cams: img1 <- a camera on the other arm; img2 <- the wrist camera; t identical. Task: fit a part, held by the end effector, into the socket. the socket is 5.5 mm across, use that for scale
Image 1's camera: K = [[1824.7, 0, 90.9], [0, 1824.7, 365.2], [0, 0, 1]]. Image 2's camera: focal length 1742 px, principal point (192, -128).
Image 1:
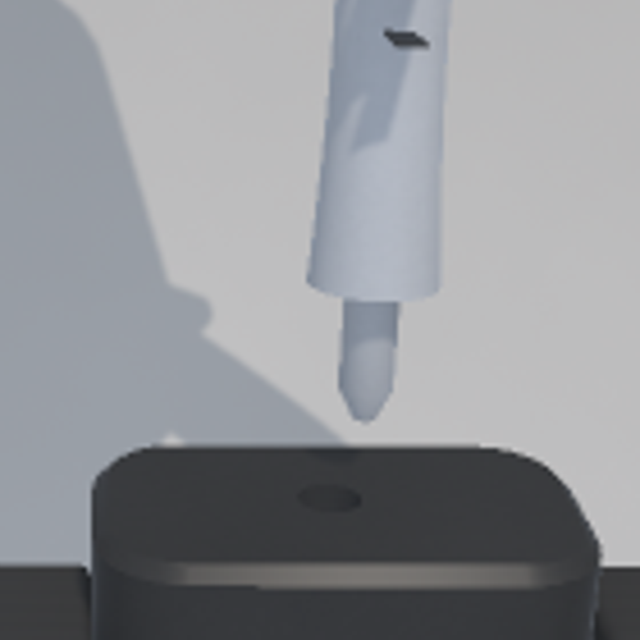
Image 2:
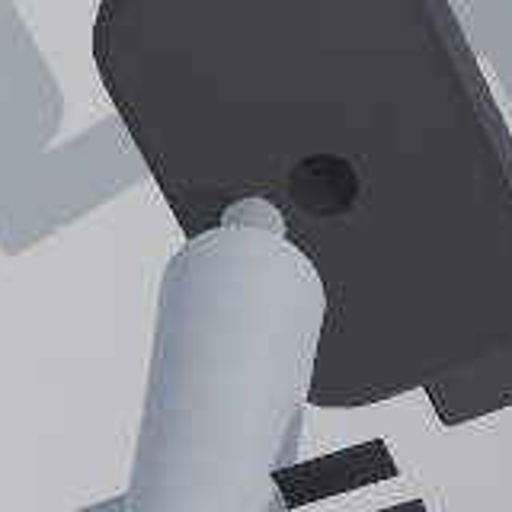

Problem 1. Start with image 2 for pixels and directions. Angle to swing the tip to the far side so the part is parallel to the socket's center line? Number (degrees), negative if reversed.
1

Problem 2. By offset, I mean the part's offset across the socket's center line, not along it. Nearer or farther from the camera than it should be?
nearer

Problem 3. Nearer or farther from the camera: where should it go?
farther

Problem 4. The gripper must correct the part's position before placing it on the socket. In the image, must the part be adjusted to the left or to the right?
To the right

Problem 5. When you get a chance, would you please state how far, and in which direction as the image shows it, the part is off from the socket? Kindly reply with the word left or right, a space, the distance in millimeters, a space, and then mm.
left 5.2 mm

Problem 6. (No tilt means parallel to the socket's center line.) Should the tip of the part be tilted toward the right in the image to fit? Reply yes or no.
no

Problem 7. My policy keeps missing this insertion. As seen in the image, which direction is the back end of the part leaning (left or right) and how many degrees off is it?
Left, 4 degrees
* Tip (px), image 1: (363, 418)
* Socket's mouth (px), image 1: (329, 498)
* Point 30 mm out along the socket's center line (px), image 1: (350, 168)
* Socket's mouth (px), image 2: (323, 185)
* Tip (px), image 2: (256, 208)
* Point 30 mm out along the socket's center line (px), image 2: (333, 414)
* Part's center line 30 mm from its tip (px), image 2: (214, 463)
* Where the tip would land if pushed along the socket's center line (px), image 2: (257, 172)
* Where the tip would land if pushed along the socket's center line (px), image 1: (359, 477)
